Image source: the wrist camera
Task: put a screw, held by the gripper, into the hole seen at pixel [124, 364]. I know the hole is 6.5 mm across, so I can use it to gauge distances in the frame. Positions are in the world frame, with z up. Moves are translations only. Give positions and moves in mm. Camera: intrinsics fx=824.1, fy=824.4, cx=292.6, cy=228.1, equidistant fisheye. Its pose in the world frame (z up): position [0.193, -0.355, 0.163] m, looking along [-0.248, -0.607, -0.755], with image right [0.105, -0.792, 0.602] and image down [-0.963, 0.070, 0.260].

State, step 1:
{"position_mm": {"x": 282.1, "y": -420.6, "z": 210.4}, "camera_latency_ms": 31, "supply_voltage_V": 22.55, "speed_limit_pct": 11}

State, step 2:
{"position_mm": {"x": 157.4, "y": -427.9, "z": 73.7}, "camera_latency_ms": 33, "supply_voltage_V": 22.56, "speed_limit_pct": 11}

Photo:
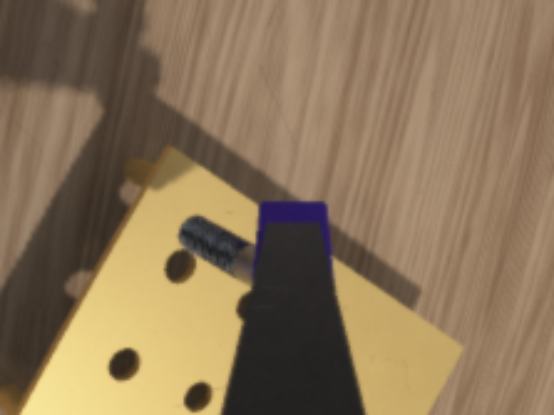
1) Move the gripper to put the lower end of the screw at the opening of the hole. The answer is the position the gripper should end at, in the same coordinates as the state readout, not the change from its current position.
{"x": 130.0, "y": -422.7, "z": 62.2}

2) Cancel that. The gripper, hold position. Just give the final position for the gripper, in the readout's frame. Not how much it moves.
{"x": 157.4, "y": -427.9, "z": 73.7}

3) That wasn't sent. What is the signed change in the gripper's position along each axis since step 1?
{"x": -124.7, "y": -7.3, "z": -136.7}

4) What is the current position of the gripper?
{"x": 157.4, "y": -427.9, "z": 73.7}
